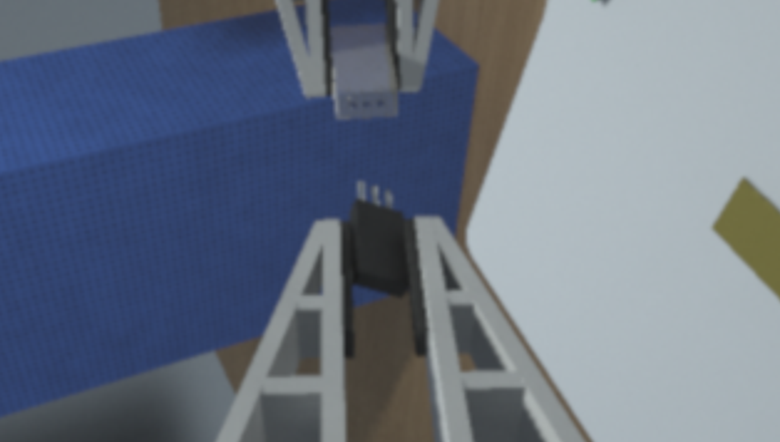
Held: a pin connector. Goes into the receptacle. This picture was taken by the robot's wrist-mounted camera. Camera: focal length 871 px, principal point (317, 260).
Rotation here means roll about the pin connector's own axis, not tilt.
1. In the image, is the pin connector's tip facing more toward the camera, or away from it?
away

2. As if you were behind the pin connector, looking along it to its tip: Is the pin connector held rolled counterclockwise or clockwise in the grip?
clockwise
